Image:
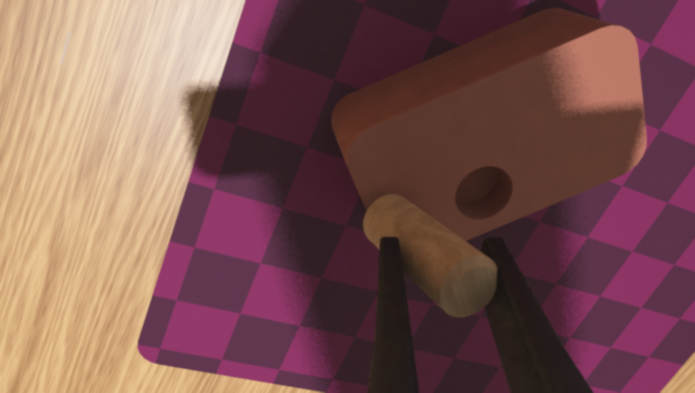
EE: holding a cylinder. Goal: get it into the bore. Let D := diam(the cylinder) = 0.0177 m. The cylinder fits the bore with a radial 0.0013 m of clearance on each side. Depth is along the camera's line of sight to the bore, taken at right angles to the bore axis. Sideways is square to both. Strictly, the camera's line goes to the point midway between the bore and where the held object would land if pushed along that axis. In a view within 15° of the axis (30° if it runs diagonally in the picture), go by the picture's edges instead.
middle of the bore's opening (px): (484, 193)
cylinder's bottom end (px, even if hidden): (384, 217)
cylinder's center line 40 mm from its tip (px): (455, 275)
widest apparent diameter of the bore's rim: 61 px
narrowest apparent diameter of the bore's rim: 49 px
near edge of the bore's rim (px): (471, 171)
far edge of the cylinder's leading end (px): (394, 230)
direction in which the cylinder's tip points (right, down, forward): [-0.40, -0.34, 0.85]
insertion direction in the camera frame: [-0.16, -0.45, 0.88]
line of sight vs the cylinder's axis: 37°
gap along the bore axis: 2.0 mm
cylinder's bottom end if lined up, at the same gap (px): (486, 196)
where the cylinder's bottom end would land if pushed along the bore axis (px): (383, 214)

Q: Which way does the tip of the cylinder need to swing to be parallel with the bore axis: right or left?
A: right

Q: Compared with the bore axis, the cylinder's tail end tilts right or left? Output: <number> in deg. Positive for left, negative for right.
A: -15
